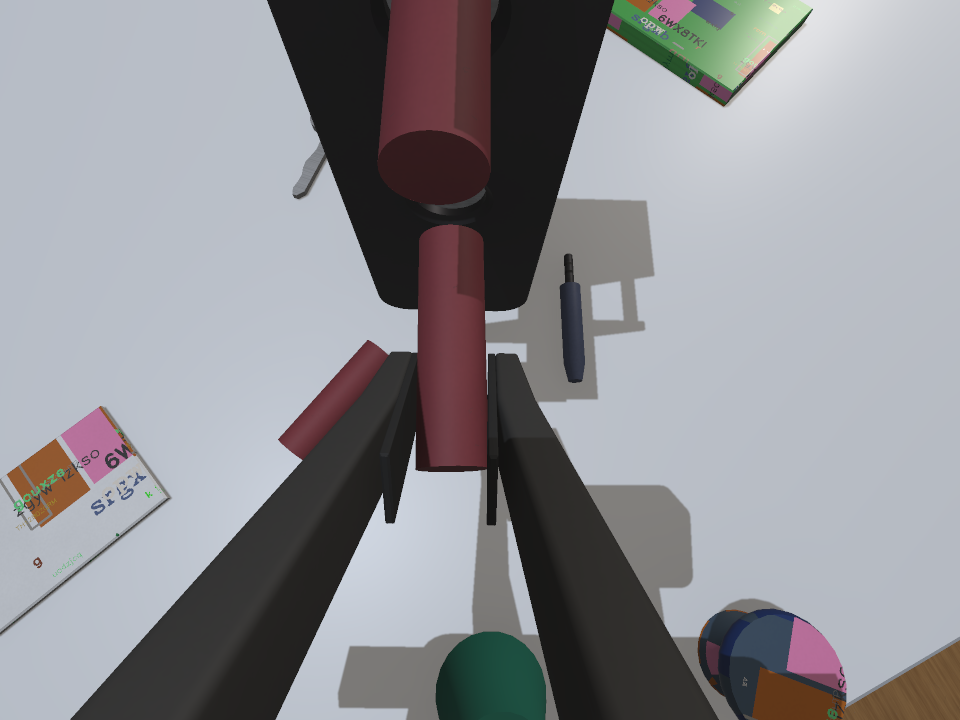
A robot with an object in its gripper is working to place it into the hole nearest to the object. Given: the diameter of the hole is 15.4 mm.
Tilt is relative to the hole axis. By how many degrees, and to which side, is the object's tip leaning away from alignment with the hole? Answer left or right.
2 degrees, left
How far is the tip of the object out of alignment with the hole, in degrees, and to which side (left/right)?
2 degrees, left
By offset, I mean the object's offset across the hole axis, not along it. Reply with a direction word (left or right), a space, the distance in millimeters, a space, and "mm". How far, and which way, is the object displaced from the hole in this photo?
right 1 mm
